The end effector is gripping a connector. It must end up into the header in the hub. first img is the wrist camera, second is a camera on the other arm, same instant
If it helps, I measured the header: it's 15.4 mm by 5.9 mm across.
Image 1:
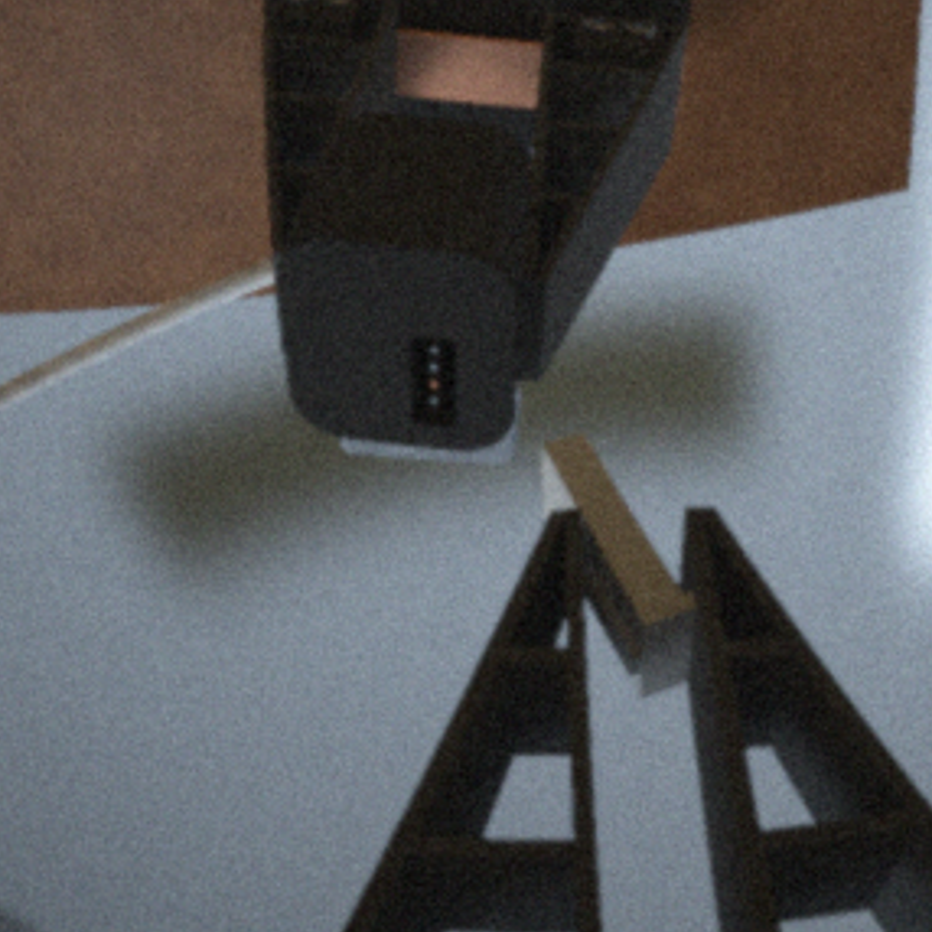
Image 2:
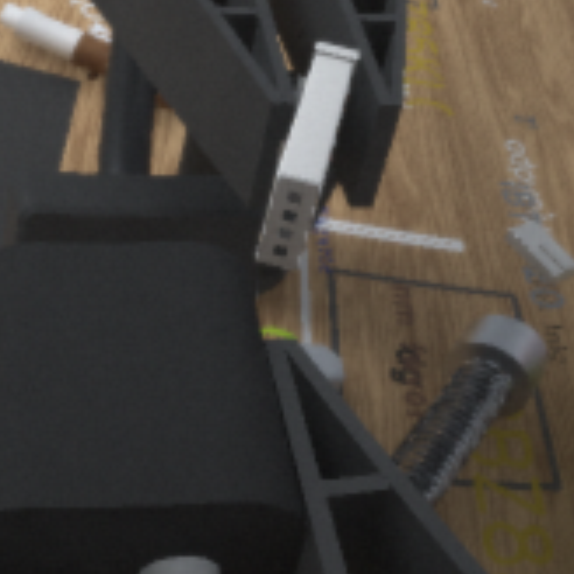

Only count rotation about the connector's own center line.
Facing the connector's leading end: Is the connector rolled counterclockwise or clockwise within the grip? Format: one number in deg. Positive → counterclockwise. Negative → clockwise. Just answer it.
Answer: 0
